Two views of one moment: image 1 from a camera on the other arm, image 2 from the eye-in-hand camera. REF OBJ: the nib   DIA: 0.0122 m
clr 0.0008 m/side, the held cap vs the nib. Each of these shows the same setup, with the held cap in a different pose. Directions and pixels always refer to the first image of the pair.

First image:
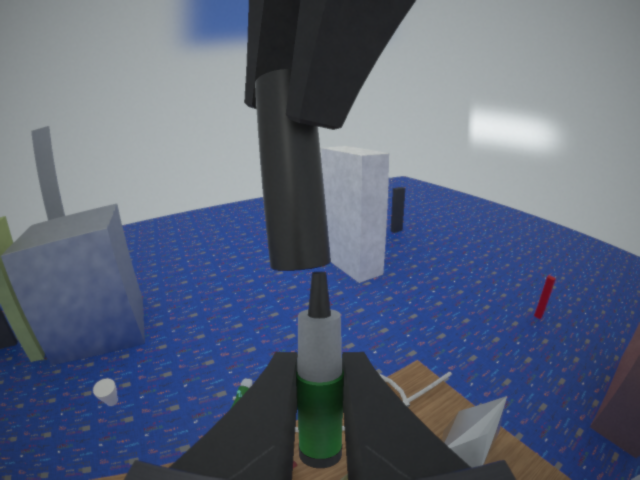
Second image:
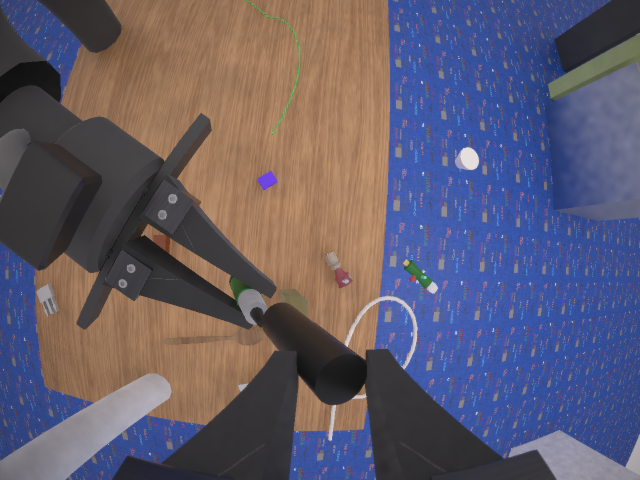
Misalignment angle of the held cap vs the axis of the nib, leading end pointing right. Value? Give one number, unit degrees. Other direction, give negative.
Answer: 5

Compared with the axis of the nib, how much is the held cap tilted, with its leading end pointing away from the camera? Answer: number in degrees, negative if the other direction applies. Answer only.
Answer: -1
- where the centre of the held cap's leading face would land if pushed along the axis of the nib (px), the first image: (300, 268)
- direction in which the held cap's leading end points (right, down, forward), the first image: [0.09, 0.99, 0.08]

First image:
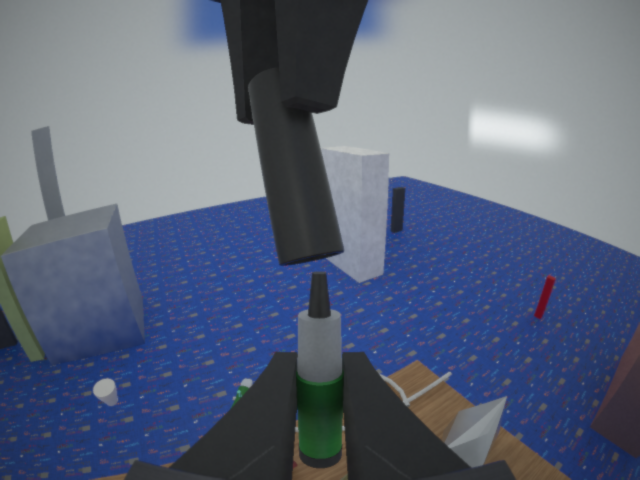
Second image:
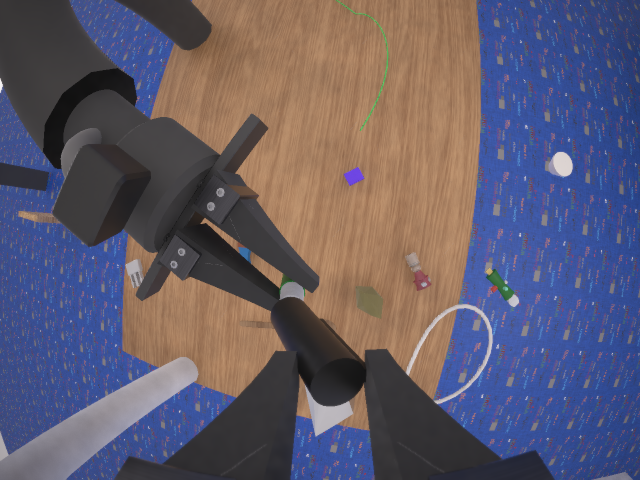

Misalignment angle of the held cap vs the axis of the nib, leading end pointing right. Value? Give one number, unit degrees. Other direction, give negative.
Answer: 12

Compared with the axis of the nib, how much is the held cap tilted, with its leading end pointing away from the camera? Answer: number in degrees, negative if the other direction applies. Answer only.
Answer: -13
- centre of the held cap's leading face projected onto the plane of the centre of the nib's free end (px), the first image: (312, 273)
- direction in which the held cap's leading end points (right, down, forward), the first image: [0.21, 0.97, -0.13]

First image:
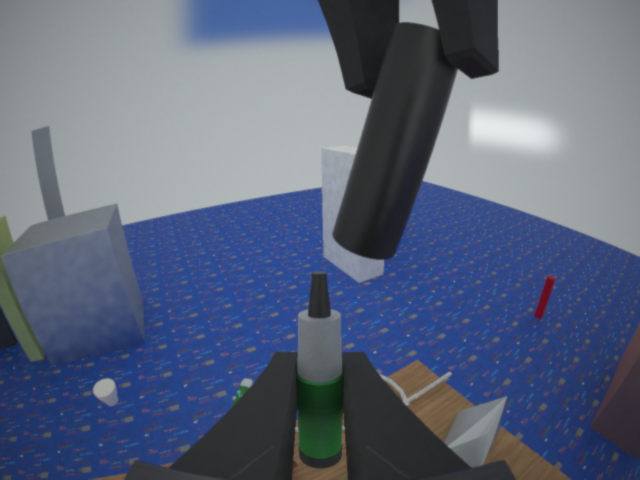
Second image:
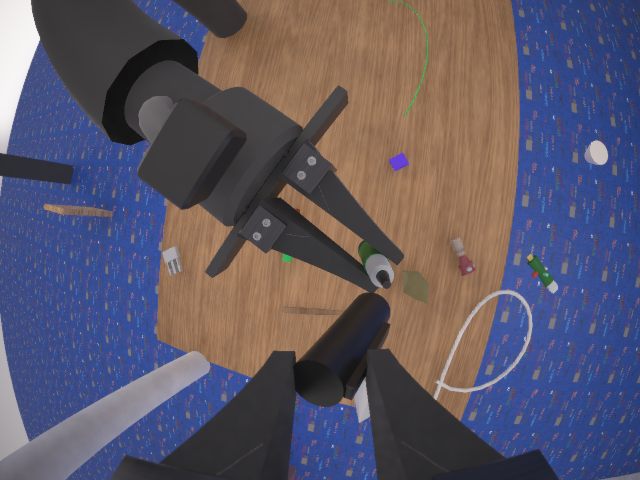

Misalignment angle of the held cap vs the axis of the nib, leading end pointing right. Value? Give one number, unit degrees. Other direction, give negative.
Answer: -16

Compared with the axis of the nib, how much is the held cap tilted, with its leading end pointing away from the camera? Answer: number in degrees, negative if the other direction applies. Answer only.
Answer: 18
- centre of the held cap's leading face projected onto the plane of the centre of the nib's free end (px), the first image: (363, 272)
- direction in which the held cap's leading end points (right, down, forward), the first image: [-0.25, 0.88, 0.40]

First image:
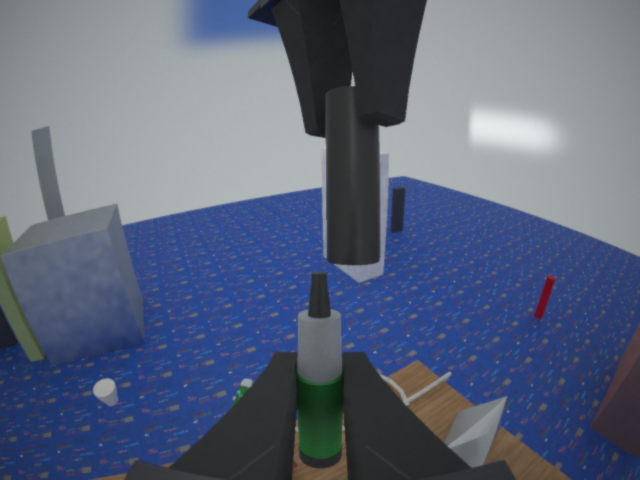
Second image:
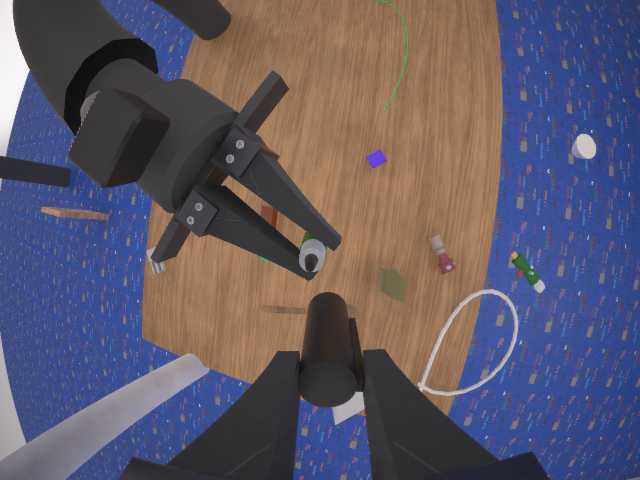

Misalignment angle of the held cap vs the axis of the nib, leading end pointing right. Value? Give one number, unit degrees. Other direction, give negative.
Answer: 0

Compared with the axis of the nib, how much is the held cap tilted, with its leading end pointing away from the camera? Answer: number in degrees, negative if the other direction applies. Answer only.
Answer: 0
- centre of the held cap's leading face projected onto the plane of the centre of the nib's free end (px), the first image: (353, 261)
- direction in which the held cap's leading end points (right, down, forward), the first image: [0.01, 1.00, 0.09]

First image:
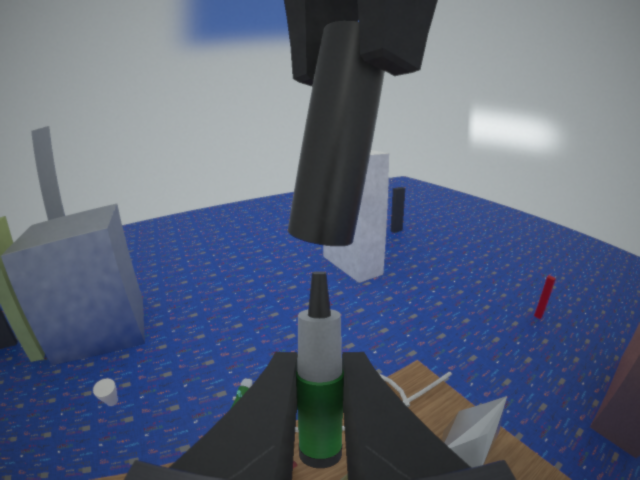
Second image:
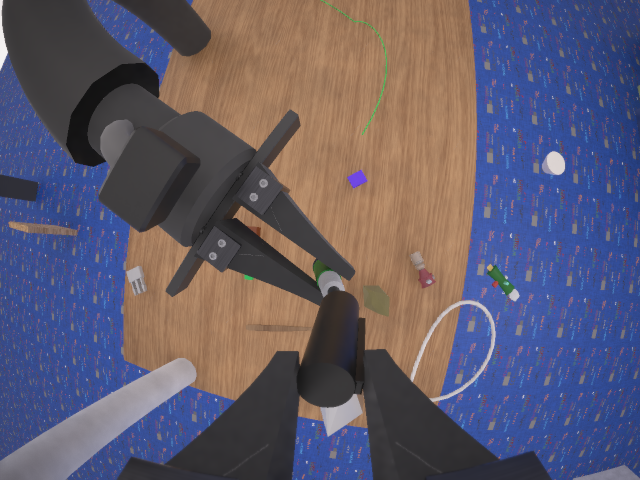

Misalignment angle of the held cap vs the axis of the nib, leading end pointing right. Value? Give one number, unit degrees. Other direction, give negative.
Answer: -10

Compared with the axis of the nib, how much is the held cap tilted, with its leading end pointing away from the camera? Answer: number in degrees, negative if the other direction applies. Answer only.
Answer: 9
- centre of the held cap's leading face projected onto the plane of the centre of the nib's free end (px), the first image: (320, 272)
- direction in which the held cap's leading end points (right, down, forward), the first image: [-0.17, 0.96, 0.24]
